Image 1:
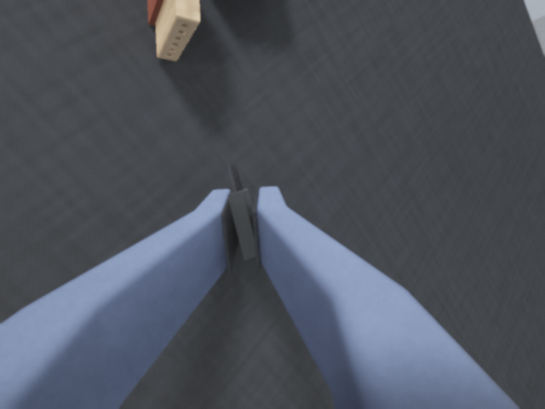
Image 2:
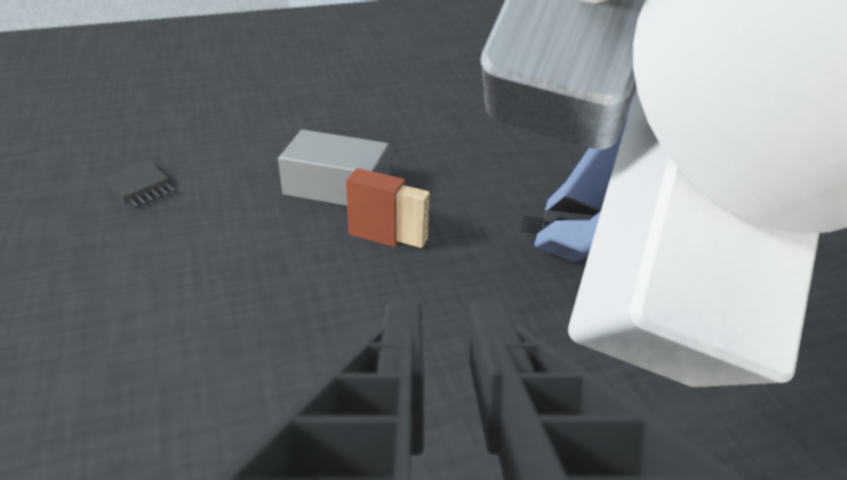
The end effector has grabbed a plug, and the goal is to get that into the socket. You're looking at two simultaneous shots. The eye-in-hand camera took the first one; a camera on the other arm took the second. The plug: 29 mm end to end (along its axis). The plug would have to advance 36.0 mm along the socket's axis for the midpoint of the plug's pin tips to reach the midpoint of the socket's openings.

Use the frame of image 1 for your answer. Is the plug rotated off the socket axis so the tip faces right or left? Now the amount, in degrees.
Left, 11.7°
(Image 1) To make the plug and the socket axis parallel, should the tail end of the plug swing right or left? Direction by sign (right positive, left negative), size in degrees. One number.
-11.7
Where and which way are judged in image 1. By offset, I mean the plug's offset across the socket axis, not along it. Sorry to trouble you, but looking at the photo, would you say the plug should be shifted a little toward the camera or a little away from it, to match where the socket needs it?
toward
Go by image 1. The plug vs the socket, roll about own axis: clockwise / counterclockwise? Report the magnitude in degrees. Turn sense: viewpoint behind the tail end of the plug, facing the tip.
Counterclockwise, 32.2°
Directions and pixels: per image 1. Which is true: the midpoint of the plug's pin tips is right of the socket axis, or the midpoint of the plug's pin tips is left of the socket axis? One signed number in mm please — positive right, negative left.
14.9
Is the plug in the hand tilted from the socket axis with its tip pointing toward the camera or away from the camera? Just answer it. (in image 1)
Toward
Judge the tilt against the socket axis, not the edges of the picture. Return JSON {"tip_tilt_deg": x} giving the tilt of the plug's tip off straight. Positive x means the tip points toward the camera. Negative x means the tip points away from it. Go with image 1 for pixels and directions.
{"tip_tilt_deg": 4.3}
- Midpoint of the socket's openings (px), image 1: [176, 42]
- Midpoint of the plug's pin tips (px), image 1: [232, 165]
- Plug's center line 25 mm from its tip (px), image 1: [251, 240]
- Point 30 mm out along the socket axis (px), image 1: [181, 142]
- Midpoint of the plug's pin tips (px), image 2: [521, 222]
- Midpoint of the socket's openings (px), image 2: [425, 220]
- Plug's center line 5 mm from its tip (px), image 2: [534, 224]
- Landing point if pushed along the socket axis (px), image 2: [440, 202]
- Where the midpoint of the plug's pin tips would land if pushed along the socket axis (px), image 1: [226, 56]
